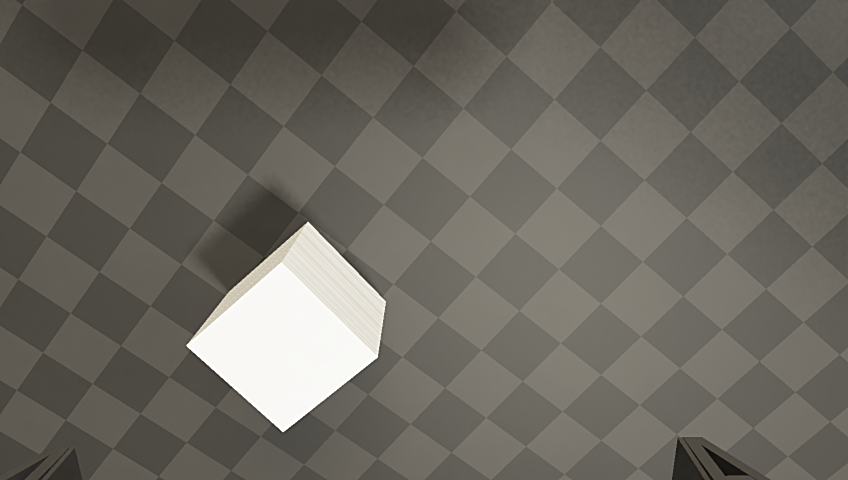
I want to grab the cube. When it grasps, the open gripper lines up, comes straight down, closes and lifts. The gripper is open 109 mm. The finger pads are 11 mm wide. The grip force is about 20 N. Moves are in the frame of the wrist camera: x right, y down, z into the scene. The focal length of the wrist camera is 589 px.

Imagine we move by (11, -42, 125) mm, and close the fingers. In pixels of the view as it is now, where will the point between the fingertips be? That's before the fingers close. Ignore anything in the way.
(429, 239)

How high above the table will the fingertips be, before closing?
19 mm

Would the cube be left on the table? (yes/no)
yes
